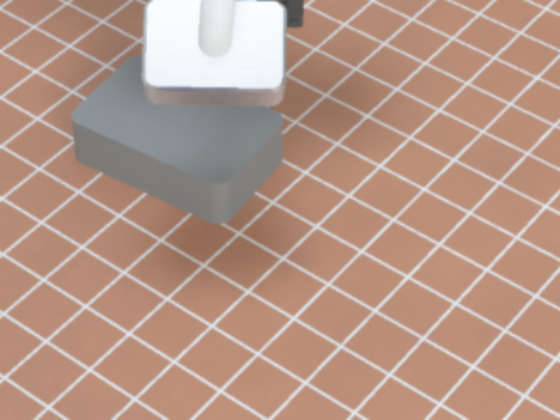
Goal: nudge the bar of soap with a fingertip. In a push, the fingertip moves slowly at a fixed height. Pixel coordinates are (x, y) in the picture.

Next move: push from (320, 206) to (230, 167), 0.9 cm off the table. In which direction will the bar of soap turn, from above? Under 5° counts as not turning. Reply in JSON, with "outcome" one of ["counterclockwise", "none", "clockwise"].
{"outcome": "none"}

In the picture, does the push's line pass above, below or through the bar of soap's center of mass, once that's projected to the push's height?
Through it

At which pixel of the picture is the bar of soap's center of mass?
(177, 137)

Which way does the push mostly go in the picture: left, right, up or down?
left
